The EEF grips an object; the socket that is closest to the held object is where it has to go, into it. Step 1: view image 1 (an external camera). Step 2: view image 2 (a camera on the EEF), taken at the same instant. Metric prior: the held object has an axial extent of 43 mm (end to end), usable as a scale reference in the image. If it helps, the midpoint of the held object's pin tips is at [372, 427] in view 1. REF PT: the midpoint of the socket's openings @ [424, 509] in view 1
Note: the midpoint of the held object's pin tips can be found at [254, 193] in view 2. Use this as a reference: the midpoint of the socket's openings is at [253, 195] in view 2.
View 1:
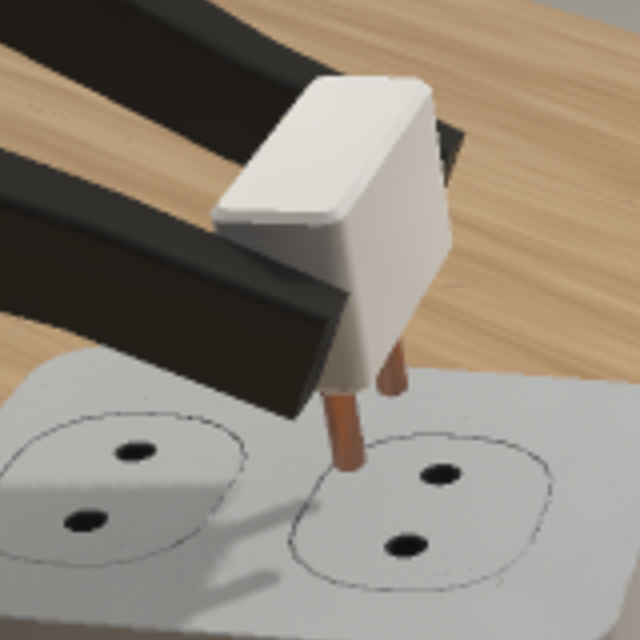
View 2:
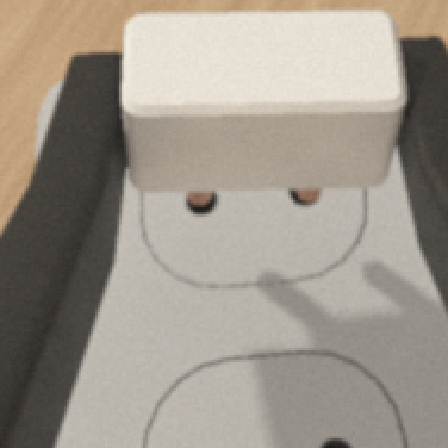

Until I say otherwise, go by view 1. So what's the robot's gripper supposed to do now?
Tilt the object's rear end 4° right and 2° away from the camera, pivoting on its bottom. Turn it 2° counterclockwise, as seen from its rear end. Shift the object 6.1 mm right and 1.8 mm towards the camera. Then push it straight in.

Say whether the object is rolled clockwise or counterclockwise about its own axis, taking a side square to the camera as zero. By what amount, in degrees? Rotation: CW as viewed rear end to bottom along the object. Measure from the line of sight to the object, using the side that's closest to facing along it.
clockwise, 23°
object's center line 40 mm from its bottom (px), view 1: [328, 162]
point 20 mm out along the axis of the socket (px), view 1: [414, 382]
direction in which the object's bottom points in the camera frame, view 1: [0.05, 0.84, 0.54]
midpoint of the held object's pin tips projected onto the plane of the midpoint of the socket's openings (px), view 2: [256, 228]
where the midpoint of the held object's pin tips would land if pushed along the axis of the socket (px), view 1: [379, 506]

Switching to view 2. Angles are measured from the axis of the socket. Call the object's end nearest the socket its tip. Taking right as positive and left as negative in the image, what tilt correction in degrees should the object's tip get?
3°

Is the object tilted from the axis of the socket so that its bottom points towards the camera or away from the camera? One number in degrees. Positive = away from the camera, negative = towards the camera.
3

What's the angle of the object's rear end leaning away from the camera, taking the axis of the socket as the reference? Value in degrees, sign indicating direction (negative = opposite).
-3
